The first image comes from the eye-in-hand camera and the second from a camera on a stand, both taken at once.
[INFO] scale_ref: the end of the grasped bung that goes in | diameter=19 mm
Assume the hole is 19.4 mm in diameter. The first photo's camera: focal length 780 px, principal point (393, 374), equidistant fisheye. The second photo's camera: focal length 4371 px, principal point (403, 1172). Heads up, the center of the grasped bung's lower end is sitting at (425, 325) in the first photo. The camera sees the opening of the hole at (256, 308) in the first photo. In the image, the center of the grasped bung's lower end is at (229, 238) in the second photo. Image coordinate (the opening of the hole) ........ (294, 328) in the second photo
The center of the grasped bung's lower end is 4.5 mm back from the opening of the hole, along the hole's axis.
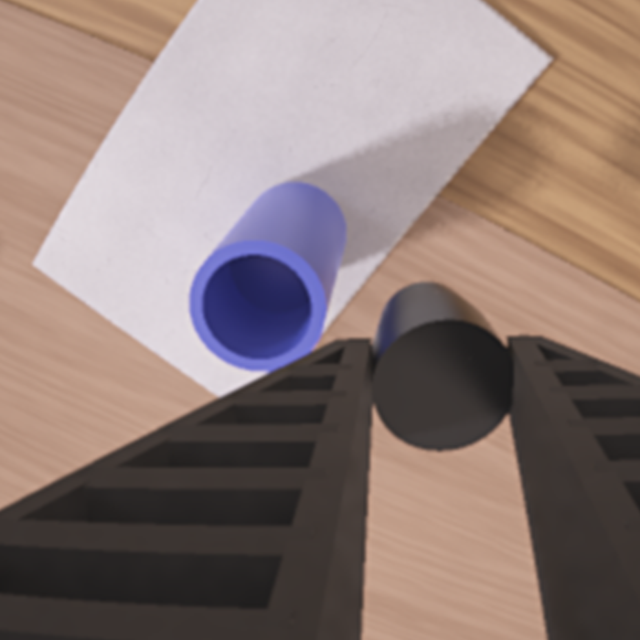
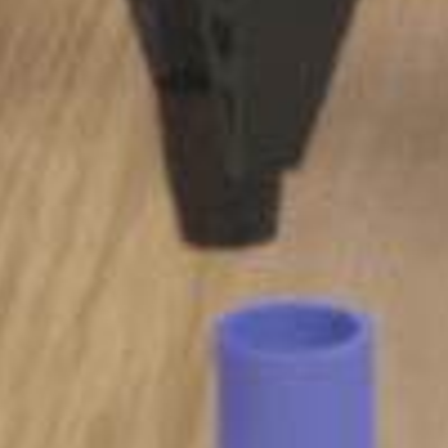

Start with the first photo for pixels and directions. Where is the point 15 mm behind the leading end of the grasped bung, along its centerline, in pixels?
(437, 361)
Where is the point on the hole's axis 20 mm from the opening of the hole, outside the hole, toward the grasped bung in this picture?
(232, 355)
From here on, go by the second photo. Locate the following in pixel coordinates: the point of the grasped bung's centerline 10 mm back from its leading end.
(225, 173)
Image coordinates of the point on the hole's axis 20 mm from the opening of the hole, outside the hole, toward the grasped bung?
(292, 197)
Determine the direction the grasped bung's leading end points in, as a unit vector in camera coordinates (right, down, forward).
[0.04, 0.89, 0.45]
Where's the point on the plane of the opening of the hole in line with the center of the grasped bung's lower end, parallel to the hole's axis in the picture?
(230, 266)
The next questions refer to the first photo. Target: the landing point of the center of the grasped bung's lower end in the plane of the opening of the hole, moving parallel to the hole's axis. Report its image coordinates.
(424, 315)
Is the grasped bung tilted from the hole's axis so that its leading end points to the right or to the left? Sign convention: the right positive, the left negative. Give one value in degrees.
-5
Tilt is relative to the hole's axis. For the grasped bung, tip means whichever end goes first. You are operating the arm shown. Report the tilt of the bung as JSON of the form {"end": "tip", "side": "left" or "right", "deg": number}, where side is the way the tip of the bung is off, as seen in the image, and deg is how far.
{"end": "tip", "side": "left", "deg": 5}
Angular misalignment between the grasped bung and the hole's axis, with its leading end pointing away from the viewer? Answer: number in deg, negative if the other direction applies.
2
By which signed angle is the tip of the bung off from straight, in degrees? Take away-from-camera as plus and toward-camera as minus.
+2°
